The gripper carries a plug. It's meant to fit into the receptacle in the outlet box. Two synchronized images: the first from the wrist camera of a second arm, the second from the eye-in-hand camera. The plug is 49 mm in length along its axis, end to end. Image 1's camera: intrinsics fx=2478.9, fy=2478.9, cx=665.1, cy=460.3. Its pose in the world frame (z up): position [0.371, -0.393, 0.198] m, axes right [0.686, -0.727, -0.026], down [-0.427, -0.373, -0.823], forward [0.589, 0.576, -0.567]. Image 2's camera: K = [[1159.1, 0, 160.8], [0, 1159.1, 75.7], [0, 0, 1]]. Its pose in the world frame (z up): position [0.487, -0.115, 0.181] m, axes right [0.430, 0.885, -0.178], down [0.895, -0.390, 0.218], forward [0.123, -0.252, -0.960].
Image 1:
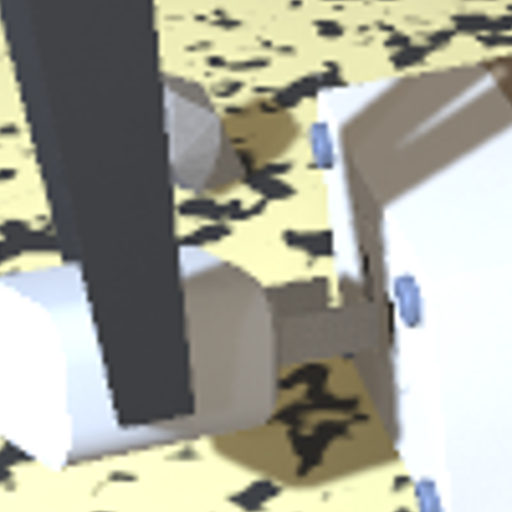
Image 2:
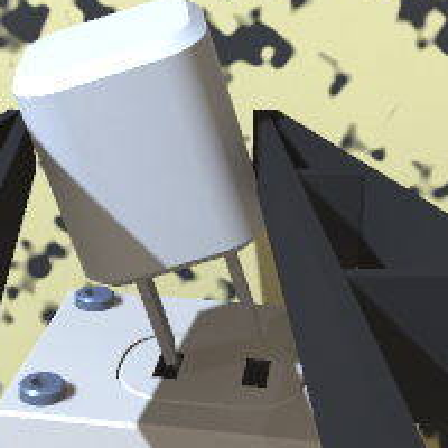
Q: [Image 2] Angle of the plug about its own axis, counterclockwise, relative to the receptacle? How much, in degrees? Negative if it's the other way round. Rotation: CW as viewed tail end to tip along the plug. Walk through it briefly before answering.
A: Across its tip, its midline runs from (166, 355) to (260, 327)
Matched to the receptacle, that would run from (167, 349) to (261, 333)
So it's rolled about 11° counterclockwise
Answer: 11

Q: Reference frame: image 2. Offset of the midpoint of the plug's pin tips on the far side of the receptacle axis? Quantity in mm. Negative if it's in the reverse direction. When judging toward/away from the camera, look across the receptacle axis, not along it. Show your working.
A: Image 2: tip at (213, 341), receptacle at (212, 368)
Image 1: tip at (353, 311), receptacle at (379, 299)
Let g be the gap along the axis, d the offset away from image 2's camera, and s the offset to the right in image 2
s ≈ 0.1 mm
In image 2 it looks 3.8 mm out along the axis: 0.89 g + 0.45 d = 3.8
In image 1 it looks 0.8 mm across the axis (down is positive): 0.92 d - 0.4 s = 0.8
Solving: g = 3.8 mm, d = 0.9 mm
Answer: 0.9

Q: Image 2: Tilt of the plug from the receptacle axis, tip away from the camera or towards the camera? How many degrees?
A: away, 9 degrees
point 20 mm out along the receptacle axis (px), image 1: (232, 329)
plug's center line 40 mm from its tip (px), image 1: (74, 362)
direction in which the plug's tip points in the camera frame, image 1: [0.79, -0.20, 0.58]
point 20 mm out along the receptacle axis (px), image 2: (214, 237)
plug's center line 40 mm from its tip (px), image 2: (126, 96)
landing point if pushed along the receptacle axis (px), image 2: (213, 365)
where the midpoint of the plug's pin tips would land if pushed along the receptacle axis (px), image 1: (380, 305)

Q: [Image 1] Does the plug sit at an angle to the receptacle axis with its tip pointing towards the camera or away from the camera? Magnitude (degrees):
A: away, 20 degrees

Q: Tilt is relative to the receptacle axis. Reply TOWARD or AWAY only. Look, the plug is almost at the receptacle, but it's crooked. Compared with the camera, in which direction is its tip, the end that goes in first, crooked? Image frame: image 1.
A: AWAY
